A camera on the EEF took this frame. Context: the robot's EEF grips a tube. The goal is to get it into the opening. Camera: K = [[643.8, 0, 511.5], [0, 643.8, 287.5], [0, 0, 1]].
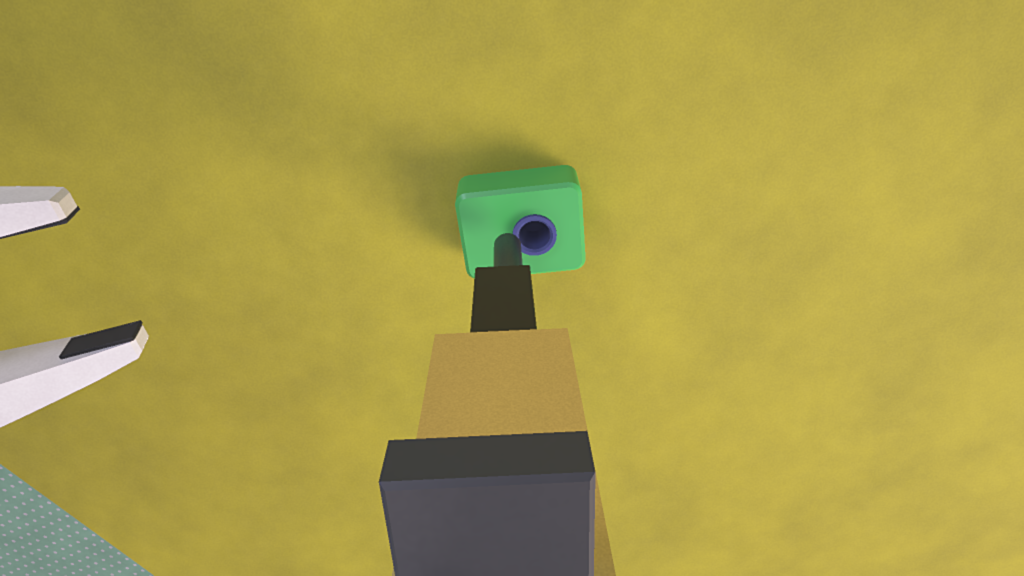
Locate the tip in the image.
(507, 245)

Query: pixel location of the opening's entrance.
(534, 236)

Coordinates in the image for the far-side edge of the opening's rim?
(535, 250)

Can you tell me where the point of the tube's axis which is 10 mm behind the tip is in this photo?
(507, 257)

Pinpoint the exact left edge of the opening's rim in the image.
(518, 237)

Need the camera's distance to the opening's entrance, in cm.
22.9 cm

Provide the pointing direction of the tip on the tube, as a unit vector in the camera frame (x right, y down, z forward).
[-0.02, -0.44, 0.90]

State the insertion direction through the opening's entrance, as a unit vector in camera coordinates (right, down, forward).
[-0.01, -0.52, 0.85]

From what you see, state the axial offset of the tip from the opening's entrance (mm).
7.6

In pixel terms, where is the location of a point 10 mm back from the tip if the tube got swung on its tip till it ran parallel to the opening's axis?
(507, 259)

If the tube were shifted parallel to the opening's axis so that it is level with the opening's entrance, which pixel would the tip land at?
(507, 235)

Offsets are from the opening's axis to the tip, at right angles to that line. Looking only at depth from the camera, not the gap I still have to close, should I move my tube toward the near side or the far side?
Toward the far side.

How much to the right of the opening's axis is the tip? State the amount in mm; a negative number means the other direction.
-9.6

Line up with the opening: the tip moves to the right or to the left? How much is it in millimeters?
9.6 mm right

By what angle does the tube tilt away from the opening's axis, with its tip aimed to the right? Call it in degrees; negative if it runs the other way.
-1

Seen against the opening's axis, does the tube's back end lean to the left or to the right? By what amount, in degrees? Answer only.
1° right

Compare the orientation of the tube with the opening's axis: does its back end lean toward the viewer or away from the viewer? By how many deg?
6° toward

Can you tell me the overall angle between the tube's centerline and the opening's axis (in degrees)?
6
